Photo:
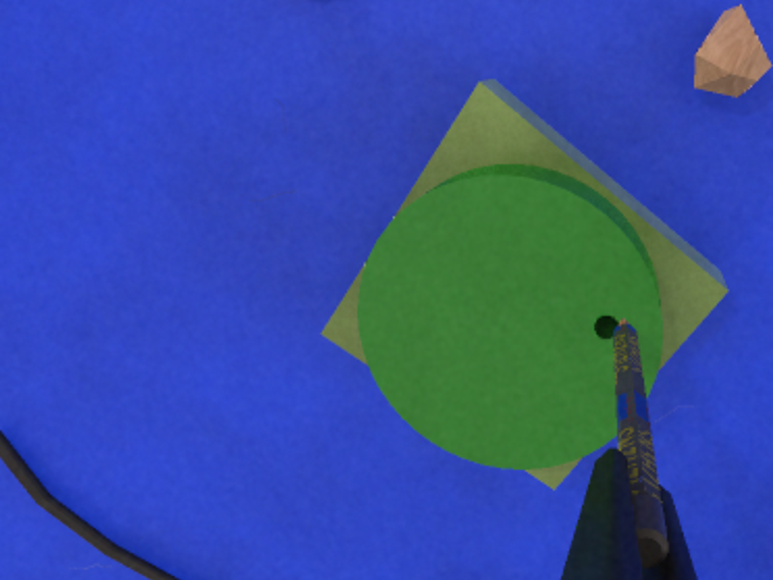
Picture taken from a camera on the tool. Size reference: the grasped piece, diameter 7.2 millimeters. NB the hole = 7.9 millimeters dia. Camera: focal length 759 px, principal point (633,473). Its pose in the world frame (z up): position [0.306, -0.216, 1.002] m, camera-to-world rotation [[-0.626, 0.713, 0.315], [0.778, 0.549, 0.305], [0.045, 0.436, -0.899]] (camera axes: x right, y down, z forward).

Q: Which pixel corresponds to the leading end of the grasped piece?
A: (623,318)

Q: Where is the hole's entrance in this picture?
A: (606,328)

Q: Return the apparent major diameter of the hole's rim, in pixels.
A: 25 px

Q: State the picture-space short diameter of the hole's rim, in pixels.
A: 23 px

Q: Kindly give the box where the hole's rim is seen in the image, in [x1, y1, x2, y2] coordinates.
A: [594, 316, 618, 339]

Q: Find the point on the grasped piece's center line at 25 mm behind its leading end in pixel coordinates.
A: (625,343)

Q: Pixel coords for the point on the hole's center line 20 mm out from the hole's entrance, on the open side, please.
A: (604,349)

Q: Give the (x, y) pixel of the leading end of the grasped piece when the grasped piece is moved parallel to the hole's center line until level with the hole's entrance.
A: (623,309)

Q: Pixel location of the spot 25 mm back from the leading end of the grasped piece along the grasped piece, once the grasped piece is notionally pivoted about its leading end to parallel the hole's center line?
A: (622,346)

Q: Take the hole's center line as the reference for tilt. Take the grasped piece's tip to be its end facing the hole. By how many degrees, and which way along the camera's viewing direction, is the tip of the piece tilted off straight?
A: 2° away from the camera

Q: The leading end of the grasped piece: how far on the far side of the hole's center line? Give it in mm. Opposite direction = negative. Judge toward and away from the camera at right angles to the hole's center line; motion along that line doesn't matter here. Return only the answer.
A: -7

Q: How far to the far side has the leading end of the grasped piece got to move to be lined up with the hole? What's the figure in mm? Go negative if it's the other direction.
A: +7

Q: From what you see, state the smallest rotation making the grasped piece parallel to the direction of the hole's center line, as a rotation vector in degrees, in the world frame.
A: [0, 3, 0]

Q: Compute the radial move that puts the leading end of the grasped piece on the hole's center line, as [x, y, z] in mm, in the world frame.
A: [8.3, -0.5, -0.6]

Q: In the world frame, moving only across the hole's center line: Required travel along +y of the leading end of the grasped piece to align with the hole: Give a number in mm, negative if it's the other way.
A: 0

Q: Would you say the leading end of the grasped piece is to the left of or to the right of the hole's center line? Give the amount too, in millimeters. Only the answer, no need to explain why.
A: right, 5 mm

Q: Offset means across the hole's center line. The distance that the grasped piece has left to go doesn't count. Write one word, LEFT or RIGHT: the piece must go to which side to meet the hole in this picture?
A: LEFT
